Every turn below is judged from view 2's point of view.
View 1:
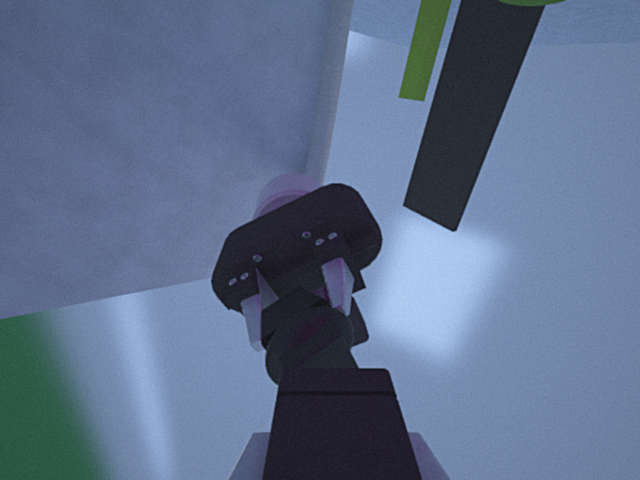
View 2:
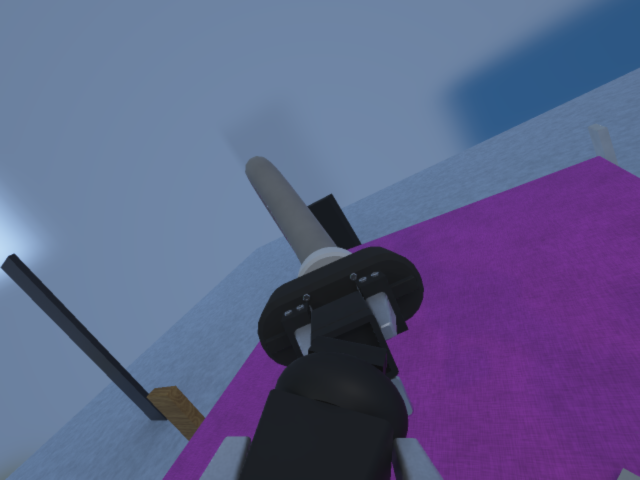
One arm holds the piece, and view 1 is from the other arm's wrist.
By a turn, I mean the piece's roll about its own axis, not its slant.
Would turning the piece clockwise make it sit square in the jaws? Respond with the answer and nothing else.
yes
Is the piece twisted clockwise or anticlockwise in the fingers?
anticlockwise
